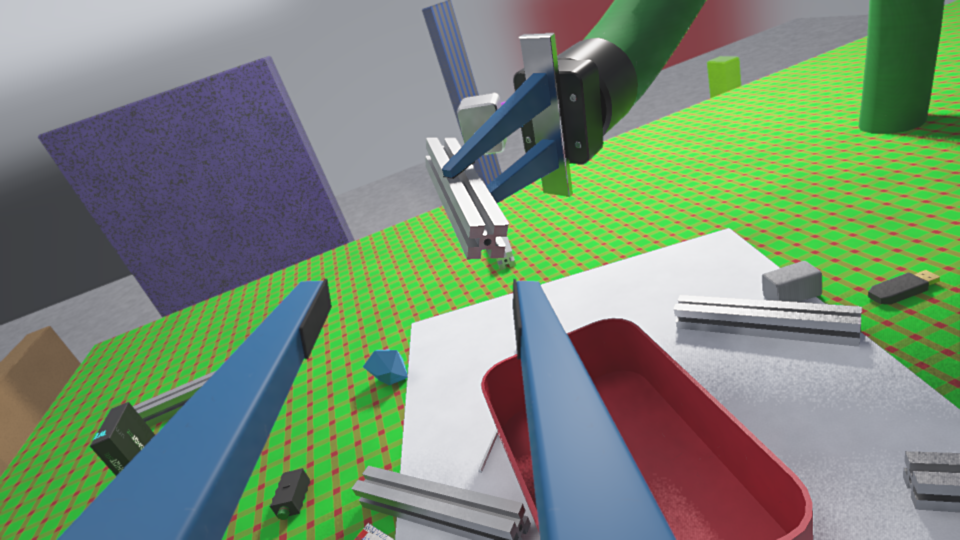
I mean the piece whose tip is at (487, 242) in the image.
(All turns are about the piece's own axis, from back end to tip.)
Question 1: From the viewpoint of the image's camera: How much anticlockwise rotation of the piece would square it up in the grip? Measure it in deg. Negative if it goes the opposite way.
17
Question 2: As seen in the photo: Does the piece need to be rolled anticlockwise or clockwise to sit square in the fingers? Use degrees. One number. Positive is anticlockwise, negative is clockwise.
17
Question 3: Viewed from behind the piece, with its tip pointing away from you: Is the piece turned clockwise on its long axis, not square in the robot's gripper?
no
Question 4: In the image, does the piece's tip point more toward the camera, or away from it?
toward
